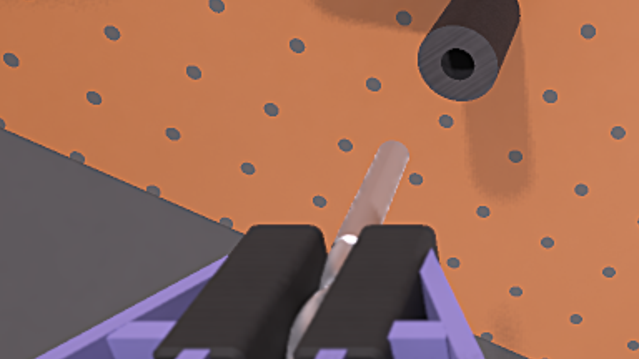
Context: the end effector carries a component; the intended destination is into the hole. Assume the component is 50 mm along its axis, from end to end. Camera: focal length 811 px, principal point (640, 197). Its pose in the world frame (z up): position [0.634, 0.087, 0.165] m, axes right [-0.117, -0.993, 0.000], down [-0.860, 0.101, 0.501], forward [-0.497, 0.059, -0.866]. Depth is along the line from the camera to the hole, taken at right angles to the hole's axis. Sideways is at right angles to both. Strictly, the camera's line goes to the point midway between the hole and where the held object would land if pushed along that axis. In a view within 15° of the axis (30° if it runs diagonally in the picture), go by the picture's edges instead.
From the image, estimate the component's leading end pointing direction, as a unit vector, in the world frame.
[0.01, 0.06, -1.00]

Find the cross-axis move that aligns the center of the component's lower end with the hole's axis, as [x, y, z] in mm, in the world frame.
[1.0, -2.9, 0.0]

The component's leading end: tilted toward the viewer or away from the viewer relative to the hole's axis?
away

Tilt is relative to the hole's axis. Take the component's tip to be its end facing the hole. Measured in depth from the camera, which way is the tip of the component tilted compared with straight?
Away from the camera

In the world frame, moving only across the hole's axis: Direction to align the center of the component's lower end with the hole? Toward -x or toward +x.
+x

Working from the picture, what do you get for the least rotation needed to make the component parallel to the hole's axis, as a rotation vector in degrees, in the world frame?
[-4, 0, 0]

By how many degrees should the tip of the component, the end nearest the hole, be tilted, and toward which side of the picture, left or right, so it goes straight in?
3.0° to the right

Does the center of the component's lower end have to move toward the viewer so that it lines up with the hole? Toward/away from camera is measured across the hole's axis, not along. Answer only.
yes

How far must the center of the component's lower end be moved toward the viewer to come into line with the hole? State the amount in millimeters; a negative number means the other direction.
3
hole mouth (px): (457, 64)
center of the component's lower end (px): (394, 152)
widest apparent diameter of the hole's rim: 35 px
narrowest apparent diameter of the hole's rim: 31 px
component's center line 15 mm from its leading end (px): (366, 214)
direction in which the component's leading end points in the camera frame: [-0.06, -0.50, 0.86]
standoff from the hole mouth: 27 mm
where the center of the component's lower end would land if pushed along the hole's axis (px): (440, 72)
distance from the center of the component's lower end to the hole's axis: 3 mm
